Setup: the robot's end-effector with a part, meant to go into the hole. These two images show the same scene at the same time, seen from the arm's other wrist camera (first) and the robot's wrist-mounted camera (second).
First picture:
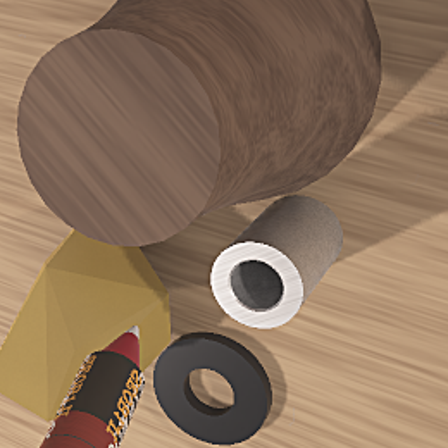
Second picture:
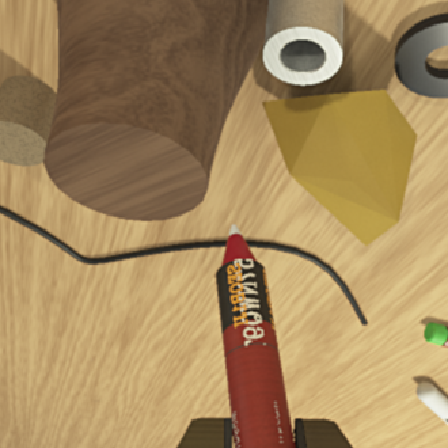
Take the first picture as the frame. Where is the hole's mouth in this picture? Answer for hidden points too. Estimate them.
(255, 285)
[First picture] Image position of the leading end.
(135, 327)
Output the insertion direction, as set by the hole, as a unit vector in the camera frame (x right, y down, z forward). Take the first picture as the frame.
[0.55, -0.35, 0.76]
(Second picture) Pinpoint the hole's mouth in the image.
(302, 57)
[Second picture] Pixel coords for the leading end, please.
(233, 225)
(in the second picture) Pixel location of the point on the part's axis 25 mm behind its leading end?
(244, 305)
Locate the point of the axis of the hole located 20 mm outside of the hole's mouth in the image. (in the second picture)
(299, 106)
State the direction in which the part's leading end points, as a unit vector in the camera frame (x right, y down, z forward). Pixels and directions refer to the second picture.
[-0.10, -0.76, 0.65]
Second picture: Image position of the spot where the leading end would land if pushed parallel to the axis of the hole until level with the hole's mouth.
(253, 64)
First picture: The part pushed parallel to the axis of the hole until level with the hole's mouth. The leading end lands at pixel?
(234, 230)
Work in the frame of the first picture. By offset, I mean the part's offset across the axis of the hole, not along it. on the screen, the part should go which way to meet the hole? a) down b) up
a
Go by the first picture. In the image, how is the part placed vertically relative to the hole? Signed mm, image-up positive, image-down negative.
+13.9 mm
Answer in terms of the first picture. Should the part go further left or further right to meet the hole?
right
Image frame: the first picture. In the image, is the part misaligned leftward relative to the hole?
Yes
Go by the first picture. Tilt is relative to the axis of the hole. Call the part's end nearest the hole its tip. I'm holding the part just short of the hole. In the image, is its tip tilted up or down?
Up
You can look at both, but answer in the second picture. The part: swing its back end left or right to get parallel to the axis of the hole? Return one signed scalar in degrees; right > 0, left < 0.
-12
